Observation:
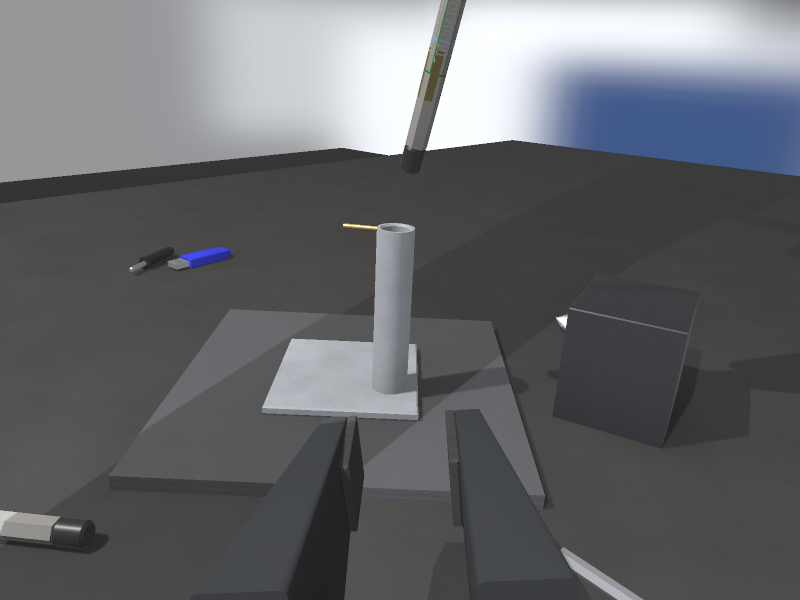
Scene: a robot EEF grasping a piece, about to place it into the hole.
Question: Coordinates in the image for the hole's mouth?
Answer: (396, 227)
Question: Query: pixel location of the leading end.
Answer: (409, 170)
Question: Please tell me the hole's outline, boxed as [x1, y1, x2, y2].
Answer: [382, 224, 410, 231]
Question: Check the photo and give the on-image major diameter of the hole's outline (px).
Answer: 28
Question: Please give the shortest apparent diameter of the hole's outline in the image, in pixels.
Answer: 7
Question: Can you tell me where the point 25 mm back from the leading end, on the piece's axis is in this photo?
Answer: (423, 116)
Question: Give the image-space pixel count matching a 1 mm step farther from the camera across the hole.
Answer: 0.6
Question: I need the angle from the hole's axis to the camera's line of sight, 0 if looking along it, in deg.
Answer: 76
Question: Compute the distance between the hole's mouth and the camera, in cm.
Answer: 28.3 cm
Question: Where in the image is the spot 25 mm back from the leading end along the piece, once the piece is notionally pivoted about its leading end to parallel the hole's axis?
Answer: (412, 112)
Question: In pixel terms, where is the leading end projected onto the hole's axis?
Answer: (398, 171)
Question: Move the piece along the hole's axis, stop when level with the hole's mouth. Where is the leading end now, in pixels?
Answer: (407, 225)
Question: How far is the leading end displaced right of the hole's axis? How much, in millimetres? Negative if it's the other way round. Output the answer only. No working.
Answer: +5.0
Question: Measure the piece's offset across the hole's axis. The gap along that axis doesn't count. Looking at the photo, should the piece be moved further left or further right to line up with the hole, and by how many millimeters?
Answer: Further left, 5.0 mm
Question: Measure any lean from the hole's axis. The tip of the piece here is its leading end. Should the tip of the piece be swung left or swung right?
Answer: It should be swung right.
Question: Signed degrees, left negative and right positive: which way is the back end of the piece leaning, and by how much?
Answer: +11°
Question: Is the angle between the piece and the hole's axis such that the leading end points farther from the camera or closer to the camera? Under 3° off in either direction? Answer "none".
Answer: farther
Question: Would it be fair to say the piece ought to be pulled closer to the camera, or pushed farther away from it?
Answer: pulled
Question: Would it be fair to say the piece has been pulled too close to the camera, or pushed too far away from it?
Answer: pushed
